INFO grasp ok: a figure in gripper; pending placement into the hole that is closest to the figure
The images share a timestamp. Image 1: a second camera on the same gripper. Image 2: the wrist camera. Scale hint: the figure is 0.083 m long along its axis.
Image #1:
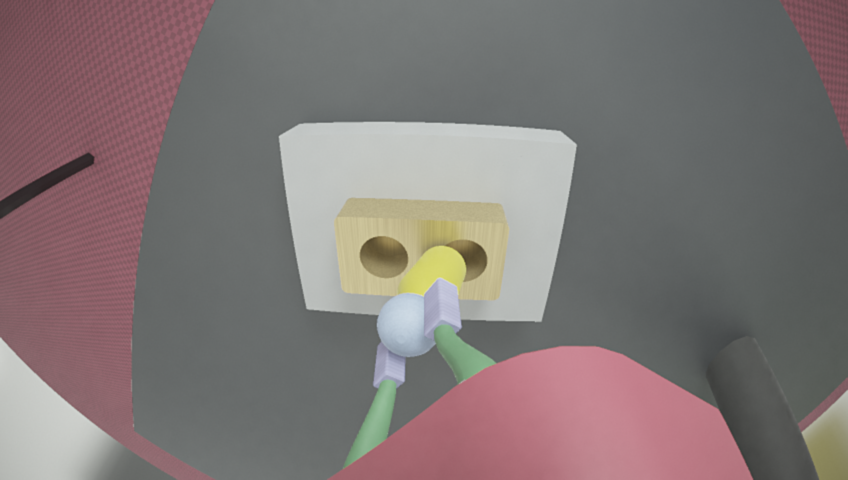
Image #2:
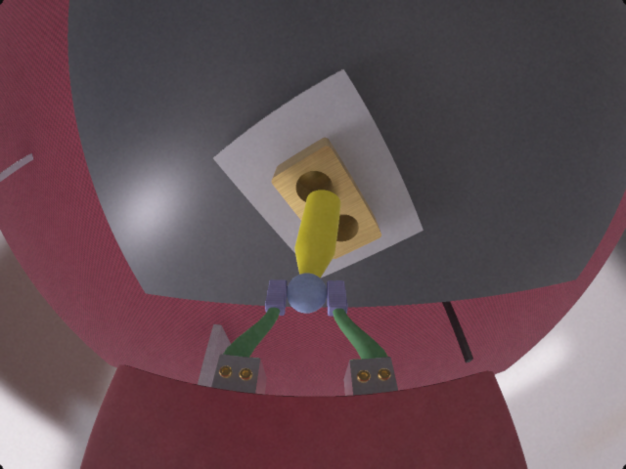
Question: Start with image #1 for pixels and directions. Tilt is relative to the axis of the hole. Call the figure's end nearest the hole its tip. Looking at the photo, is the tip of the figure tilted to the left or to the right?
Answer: To the right.
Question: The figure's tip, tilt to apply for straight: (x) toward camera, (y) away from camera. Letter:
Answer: x
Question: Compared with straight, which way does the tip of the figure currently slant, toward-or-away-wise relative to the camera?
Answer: Away from the camera
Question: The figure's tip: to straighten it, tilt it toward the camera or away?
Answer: Toward, by 17°.
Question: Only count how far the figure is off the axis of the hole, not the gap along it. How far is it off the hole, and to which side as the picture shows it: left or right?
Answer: 10.9 mm to the left
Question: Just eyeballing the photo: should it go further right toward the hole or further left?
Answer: It should go further right.
